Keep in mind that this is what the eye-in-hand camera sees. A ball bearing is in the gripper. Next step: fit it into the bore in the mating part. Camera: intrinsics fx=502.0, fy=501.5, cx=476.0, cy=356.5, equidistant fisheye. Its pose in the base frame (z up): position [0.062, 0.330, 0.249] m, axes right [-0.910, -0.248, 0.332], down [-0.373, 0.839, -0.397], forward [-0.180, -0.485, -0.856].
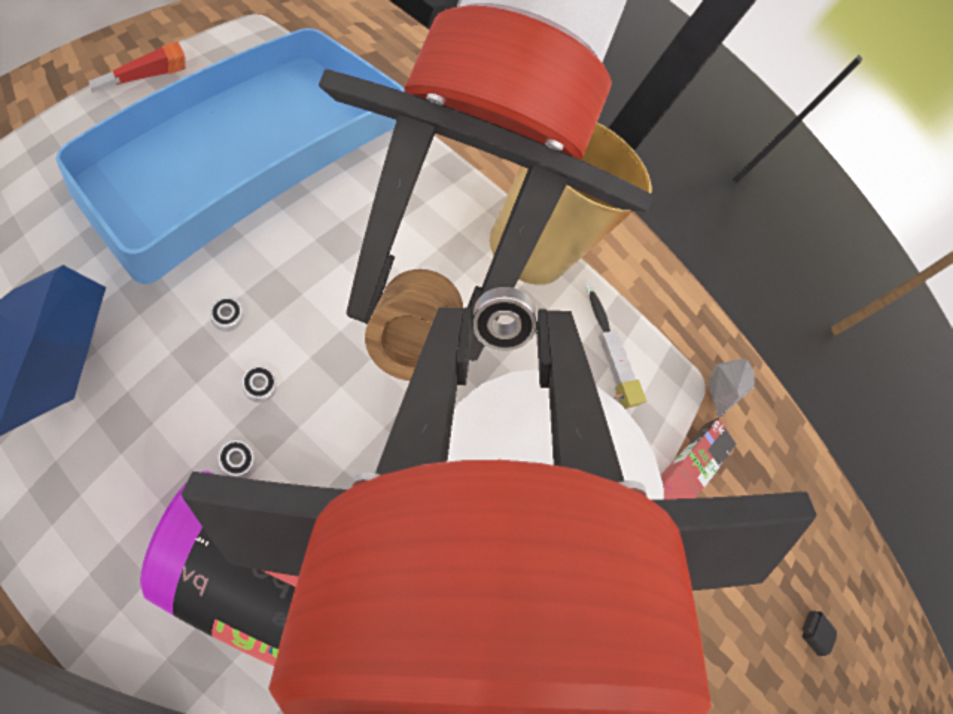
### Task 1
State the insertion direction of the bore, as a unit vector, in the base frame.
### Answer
[0.00, -0.88, -0.47]
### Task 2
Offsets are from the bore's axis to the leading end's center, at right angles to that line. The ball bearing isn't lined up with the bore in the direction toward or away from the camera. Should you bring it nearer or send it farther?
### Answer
Farther
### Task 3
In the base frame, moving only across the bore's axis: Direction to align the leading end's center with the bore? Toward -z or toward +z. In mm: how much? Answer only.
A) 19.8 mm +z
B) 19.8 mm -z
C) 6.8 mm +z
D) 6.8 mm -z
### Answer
B
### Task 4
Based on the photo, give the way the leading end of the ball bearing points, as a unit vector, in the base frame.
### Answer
[0.02, -0.91, -0.41]
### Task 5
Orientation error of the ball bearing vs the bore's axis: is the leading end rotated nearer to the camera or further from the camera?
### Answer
nearer
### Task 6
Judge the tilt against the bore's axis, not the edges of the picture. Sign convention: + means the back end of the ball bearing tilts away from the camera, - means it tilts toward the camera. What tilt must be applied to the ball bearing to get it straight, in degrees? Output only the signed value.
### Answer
-4
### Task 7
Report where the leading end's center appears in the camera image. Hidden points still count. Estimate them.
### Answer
[505, 314]
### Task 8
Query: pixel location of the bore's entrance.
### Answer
[410, 343]
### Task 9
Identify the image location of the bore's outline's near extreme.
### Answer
[413, 317]
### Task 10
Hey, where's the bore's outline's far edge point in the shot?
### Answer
[406, 368]
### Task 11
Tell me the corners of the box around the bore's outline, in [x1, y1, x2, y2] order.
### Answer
[380, 317, 439, 368]
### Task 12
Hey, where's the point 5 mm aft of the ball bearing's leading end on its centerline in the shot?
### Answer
[504, 324]
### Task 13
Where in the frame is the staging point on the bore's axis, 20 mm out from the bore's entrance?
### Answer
[396, 384]
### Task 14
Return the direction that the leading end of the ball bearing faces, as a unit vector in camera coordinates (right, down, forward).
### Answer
[0.07, -0.61, 0.79]
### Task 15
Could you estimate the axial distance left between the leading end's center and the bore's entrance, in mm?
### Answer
3.4 mm
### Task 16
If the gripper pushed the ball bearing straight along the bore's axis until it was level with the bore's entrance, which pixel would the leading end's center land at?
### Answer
[505, 308]
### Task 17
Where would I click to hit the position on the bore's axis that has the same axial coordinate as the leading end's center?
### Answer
[407, 350]
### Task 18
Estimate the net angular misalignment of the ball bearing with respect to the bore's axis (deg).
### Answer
4°
